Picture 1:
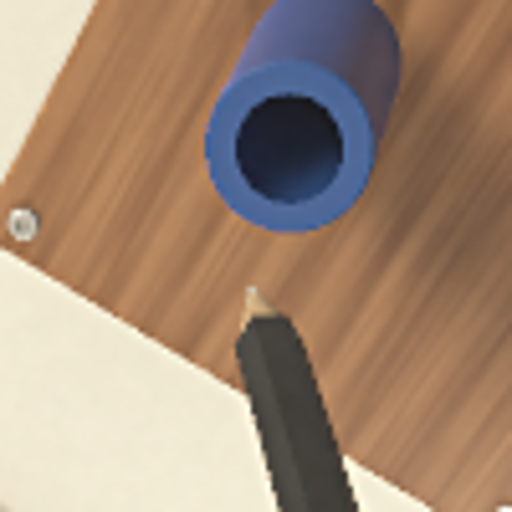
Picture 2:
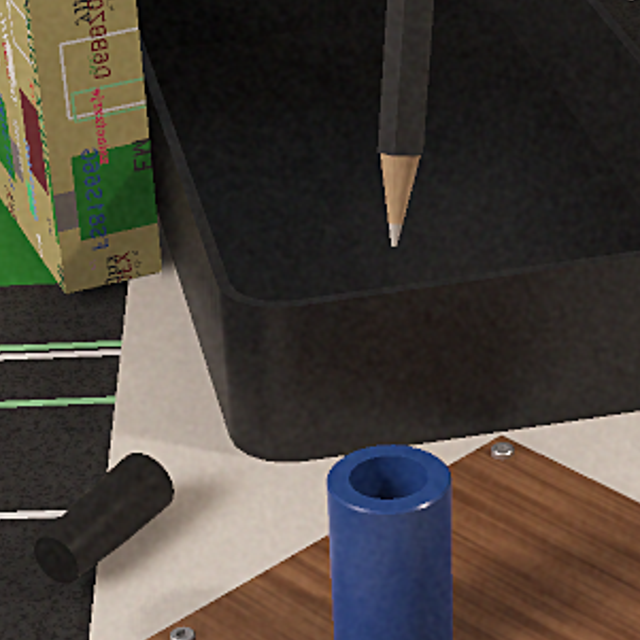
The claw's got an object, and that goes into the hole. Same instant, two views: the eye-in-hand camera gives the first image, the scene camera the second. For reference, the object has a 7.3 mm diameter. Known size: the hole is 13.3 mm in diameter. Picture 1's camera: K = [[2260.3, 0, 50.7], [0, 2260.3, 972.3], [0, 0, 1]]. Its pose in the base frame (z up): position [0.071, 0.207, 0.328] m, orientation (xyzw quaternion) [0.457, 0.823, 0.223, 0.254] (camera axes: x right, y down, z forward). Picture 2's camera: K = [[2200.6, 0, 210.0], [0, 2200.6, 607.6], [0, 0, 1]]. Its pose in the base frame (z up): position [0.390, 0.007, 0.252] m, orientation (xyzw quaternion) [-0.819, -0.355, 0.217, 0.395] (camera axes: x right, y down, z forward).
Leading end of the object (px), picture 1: (252, 289)
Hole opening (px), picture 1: (289, 149)
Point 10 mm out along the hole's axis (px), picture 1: (278, 176)
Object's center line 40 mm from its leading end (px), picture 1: (301, 452)
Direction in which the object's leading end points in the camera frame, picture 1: [-0.05, -0.62, 0.78]
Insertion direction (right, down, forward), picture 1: [0.21, -0.60, 0.77]
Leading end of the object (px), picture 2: (394, 246)
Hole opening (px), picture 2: (388, 477)
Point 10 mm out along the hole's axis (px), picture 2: (387, 426)
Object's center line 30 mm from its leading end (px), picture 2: (407, 51)
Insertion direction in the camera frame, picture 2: [0.07, 0.80, 0.59]
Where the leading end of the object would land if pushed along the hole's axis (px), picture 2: (400, 473)
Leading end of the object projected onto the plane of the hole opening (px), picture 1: (302, 162)
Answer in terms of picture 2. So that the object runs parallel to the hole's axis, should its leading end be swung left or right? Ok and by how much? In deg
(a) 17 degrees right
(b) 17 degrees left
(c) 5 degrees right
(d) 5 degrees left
c
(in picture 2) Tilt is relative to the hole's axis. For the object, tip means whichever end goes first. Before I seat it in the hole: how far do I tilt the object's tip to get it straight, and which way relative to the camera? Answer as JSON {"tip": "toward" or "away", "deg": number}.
{"tip": "away", "deg": 14}
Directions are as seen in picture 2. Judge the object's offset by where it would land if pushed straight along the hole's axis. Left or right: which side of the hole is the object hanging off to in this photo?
right
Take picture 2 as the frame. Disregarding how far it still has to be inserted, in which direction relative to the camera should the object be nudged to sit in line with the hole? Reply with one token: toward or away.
toward
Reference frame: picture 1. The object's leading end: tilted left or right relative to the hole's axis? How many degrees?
Left, 14 degrees
